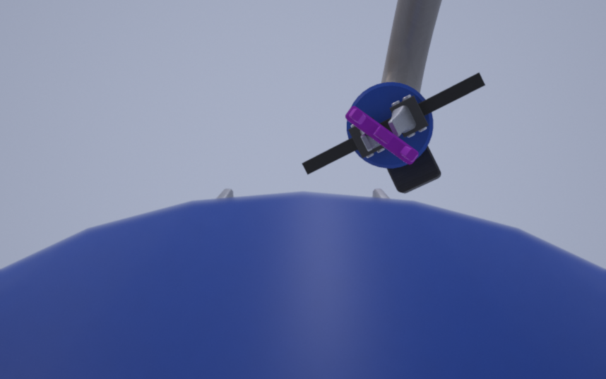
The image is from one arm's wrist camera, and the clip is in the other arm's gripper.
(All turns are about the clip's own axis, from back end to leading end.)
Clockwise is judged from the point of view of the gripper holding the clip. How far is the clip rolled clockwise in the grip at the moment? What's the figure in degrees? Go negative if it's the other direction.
+27

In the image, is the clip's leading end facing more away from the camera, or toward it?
toward
